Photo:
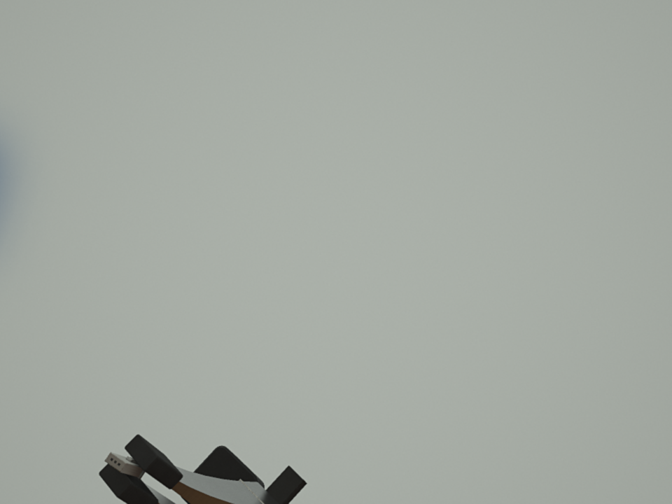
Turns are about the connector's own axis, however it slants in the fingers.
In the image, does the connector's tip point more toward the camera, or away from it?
Toward

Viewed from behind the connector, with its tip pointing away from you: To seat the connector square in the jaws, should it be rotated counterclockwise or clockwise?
Counterclockwise

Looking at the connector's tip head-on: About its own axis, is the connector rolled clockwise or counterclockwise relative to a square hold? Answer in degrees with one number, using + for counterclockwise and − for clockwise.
+11

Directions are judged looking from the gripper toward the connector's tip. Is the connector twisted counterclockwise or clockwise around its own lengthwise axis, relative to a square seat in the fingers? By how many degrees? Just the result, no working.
Clockwise, 11 deg

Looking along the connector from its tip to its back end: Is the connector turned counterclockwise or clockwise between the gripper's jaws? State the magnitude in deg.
Counterclockwise, 11 deg
